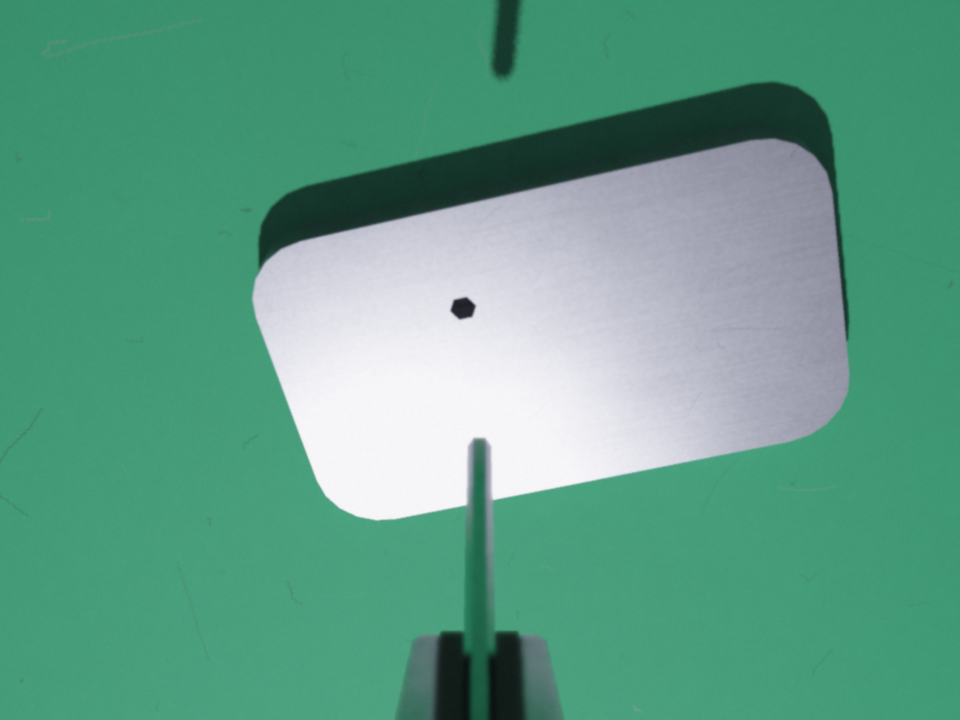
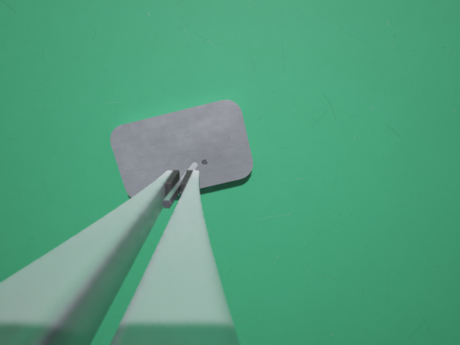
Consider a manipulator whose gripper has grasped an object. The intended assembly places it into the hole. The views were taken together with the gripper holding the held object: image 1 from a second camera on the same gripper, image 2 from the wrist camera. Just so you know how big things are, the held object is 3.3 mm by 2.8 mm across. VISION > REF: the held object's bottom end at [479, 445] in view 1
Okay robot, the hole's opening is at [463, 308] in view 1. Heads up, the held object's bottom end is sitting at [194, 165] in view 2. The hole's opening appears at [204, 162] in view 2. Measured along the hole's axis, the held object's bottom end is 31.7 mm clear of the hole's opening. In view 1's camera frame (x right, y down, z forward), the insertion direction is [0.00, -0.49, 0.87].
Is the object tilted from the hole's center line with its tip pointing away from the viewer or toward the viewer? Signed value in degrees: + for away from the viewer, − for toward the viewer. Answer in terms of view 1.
-0.3
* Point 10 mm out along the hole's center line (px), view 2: [203, 165]
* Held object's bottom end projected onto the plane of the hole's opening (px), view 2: [200, 156]
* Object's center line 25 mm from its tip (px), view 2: [188, 174]
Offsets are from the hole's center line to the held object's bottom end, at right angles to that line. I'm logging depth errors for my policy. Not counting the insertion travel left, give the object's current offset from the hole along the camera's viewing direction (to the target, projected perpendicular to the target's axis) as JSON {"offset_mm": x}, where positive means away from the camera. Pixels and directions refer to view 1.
{"offset_mm": 3.9}
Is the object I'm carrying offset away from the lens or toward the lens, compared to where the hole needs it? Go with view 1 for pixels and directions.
It's offset away from the lens.
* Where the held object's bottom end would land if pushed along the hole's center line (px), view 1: [478, 331]
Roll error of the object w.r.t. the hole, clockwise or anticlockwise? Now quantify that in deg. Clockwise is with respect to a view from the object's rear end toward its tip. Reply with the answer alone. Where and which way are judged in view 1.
Clockwise, 13.4°
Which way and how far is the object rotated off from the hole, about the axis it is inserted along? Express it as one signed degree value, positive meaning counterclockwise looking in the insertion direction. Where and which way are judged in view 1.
-13.4°
